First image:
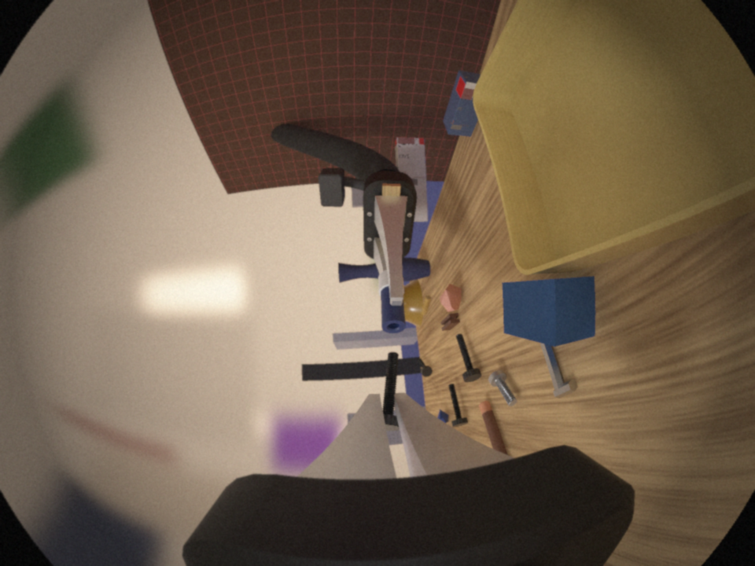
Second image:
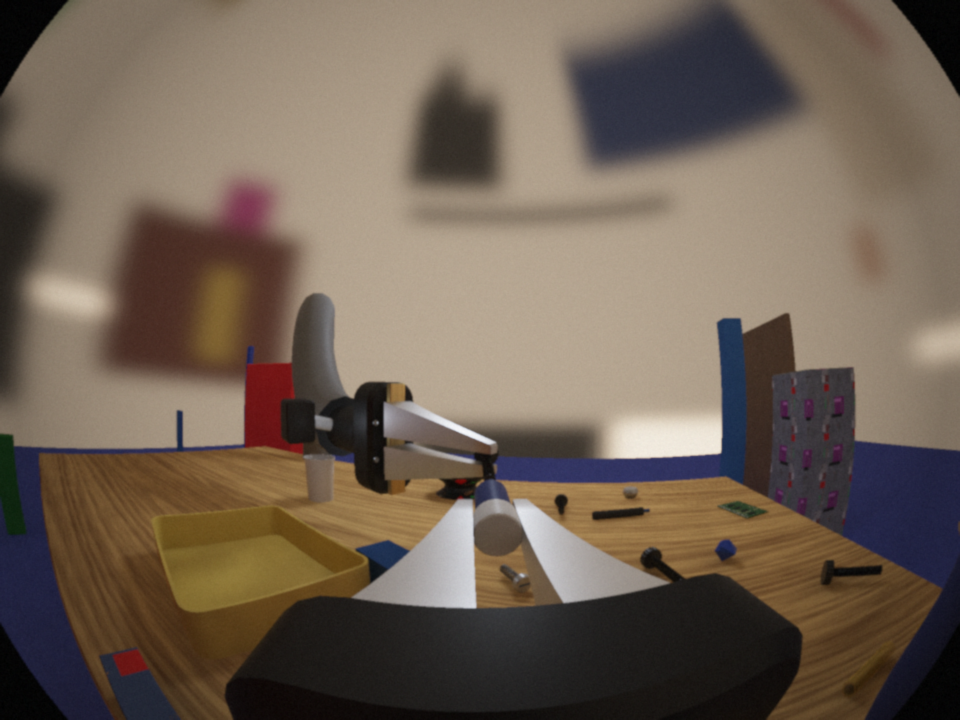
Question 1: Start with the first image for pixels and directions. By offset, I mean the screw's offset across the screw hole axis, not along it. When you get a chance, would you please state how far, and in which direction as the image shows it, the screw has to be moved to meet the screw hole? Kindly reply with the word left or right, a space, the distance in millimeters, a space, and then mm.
right 1.5 mm
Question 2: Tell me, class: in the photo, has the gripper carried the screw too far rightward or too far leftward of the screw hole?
It has carried it too far leftward.
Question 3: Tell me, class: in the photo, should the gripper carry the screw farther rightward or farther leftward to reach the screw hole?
It should carry it farther rightward.
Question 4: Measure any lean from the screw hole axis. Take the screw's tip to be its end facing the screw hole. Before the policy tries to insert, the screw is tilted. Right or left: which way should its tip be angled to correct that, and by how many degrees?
Left, 6.8 degrees
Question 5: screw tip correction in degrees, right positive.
-6.8
